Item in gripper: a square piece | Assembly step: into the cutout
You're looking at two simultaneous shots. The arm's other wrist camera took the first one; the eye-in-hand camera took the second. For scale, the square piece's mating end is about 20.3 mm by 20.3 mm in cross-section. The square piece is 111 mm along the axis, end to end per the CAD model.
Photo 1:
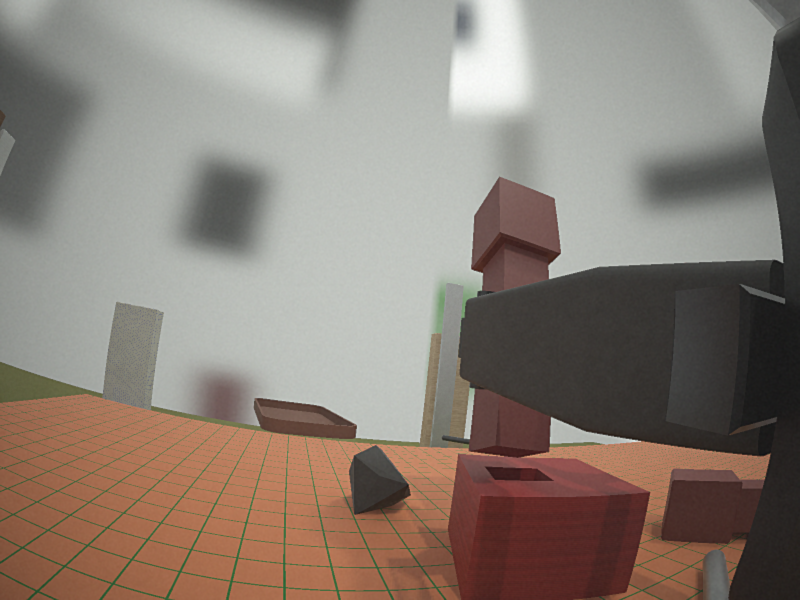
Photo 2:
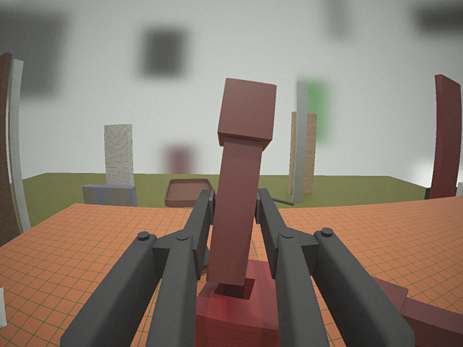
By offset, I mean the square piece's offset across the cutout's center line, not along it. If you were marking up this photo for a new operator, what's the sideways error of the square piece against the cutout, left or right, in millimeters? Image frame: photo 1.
Left, 4.4 mm
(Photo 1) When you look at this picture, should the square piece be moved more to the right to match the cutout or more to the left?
right
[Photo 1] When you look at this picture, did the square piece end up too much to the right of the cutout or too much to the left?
left
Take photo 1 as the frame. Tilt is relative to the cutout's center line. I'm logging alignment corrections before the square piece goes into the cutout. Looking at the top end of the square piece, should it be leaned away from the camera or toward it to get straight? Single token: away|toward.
toward
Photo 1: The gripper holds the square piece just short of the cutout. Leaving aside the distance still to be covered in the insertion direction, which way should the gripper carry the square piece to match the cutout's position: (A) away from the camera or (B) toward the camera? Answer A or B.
A
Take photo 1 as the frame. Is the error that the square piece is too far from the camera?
No
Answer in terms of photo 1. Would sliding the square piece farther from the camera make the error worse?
No
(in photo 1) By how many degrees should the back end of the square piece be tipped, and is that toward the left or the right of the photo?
3°, toward the right.
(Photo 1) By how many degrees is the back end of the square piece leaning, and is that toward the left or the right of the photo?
3°, toward the left.
